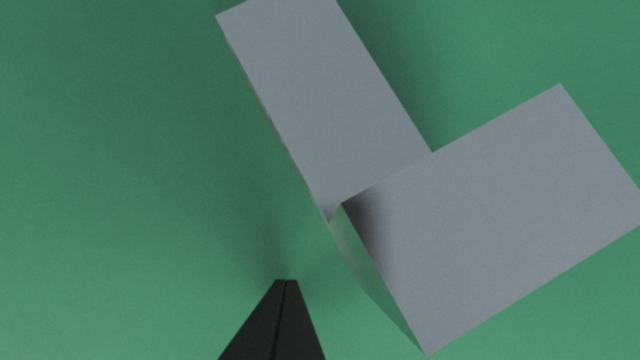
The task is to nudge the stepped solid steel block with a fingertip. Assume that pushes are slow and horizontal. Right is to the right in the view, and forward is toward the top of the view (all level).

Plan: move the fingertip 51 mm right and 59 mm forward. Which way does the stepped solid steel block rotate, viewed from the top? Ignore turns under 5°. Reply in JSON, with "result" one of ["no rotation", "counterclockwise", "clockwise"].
{"result": "counterclockwise"}

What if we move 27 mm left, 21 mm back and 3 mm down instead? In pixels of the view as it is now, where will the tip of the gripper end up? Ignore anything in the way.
(206, 358)
